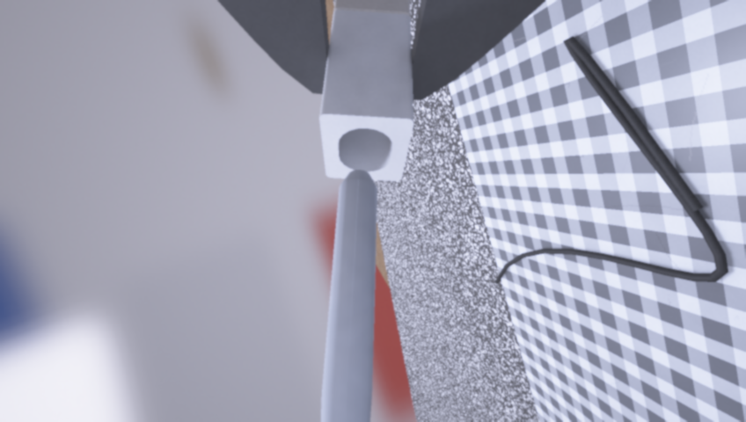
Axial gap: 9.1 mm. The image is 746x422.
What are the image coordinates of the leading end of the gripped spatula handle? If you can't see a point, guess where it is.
(359, 179)
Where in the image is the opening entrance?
(365, 151)
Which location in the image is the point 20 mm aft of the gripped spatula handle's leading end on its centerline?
(354, 261)
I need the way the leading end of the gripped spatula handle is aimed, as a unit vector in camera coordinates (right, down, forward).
[0.03, -0.88, 0.47]
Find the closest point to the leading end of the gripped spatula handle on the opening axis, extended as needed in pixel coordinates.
(363, 183)
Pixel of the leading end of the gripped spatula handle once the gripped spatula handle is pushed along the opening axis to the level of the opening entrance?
(360, 147)
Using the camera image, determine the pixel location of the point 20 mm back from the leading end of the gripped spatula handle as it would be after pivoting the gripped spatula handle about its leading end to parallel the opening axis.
(354, 261)
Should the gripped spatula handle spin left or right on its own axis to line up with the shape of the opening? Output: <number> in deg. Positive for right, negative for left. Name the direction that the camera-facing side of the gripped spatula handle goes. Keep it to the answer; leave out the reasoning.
0
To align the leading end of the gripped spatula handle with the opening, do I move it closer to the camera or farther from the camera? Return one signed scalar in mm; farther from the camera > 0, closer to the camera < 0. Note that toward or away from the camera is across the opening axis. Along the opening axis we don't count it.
1.7
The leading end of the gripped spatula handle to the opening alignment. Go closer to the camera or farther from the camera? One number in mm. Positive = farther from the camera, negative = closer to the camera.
1.7
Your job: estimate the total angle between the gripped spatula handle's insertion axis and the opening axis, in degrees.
0
